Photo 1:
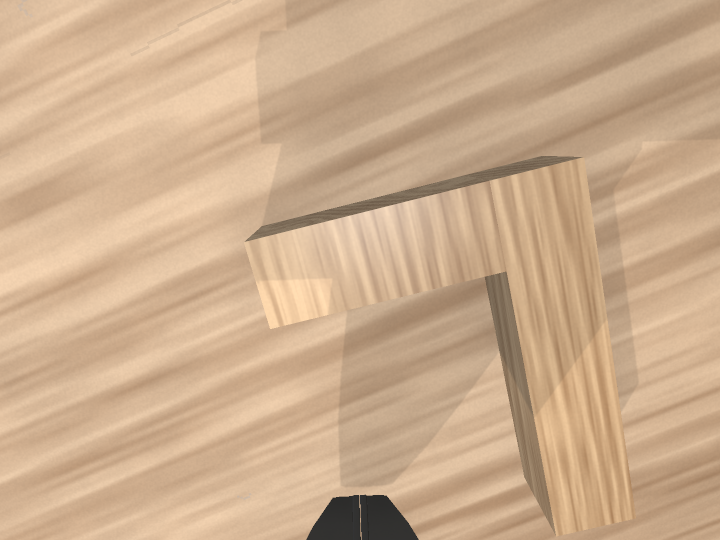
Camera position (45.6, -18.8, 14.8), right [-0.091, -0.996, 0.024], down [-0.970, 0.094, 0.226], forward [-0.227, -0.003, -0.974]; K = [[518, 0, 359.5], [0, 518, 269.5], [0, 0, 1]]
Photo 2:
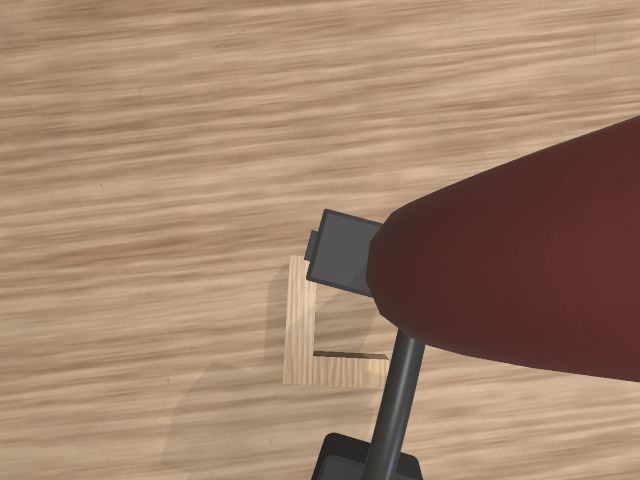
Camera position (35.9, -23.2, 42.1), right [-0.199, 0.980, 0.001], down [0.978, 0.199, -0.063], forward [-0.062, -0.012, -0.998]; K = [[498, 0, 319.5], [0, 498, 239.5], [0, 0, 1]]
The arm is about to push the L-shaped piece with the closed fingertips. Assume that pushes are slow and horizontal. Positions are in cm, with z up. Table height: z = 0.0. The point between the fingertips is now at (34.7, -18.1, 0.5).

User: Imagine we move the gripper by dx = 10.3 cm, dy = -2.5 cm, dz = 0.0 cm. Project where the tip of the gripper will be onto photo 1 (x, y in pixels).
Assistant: (418, 164)

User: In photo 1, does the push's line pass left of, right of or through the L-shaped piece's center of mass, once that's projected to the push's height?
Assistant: Left of it

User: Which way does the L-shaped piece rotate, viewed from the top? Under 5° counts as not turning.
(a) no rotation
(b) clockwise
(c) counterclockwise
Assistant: b
